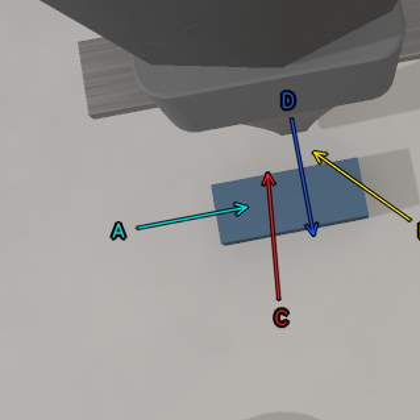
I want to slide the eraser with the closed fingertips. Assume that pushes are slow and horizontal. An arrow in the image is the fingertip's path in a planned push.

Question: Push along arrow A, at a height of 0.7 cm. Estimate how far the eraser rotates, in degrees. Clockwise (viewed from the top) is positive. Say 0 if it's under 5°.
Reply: 0
